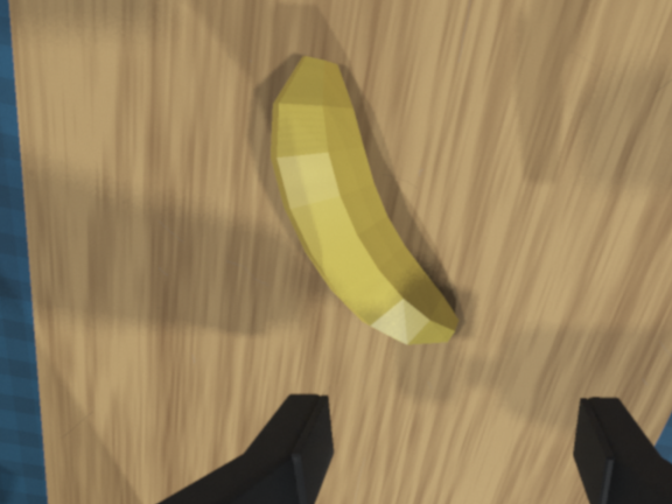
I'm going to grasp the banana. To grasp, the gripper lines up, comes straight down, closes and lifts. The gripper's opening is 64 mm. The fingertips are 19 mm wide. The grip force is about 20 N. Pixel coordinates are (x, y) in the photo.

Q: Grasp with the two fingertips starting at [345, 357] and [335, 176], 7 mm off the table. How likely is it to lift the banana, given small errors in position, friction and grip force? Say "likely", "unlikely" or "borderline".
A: unlikely
